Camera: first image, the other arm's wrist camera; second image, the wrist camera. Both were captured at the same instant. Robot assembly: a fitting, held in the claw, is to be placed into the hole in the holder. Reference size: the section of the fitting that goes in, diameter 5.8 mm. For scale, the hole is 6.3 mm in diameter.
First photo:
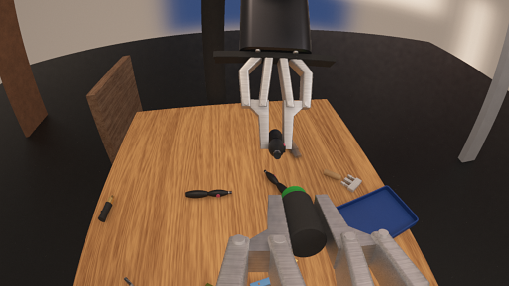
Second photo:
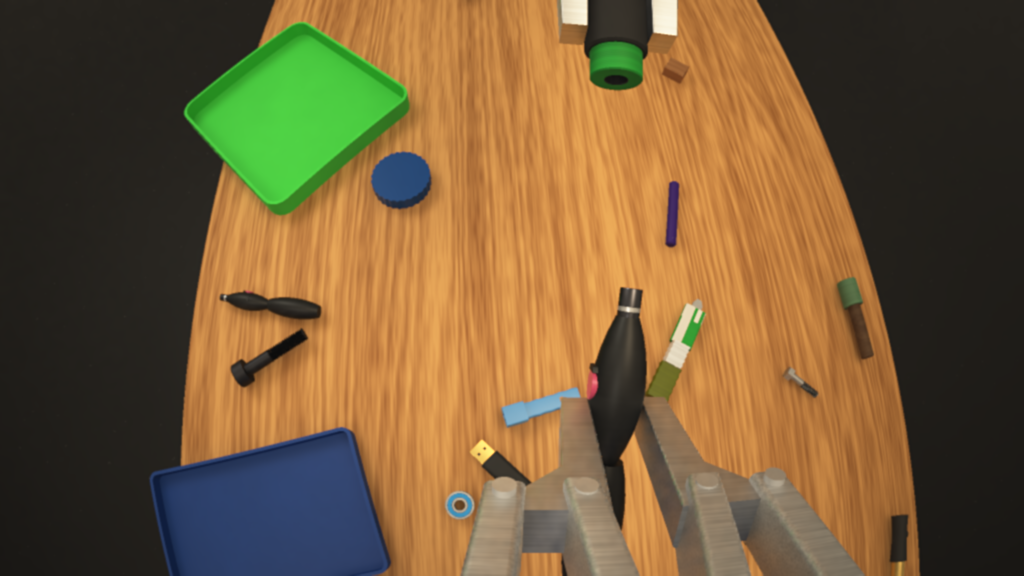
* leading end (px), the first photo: (277, 155)
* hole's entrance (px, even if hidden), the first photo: (293, 196)
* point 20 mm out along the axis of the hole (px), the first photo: (289, 181)
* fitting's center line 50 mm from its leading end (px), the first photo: (275, 141)
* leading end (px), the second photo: (631, 288)
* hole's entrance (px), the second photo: (616, 80)
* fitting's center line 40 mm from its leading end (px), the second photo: (608, 444)
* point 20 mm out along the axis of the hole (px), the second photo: (615, 149)
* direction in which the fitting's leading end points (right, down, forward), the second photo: [0.12, -0.99, -0.04]
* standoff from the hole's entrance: 56.0 mm
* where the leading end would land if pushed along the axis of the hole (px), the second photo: (634, 76)
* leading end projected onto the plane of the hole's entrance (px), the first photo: (286, 191)
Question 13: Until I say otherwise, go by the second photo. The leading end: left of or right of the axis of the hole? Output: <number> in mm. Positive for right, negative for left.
5.0
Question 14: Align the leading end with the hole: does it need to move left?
yes
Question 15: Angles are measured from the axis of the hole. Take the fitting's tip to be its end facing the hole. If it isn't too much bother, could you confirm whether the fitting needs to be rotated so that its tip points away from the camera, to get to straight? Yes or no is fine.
Yes
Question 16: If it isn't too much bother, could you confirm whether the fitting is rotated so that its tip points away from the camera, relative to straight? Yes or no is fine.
No
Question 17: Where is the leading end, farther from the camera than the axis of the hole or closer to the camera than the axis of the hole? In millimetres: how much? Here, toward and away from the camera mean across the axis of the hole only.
closer, 2.7 mm
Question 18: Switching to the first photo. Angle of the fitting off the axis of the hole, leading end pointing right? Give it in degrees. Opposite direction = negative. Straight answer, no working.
-2.1
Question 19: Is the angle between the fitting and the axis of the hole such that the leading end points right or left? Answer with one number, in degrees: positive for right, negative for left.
-2.1
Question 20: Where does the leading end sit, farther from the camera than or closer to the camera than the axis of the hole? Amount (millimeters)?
closer, 4.8 mm
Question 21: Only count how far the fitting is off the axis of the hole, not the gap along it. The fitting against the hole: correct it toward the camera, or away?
away
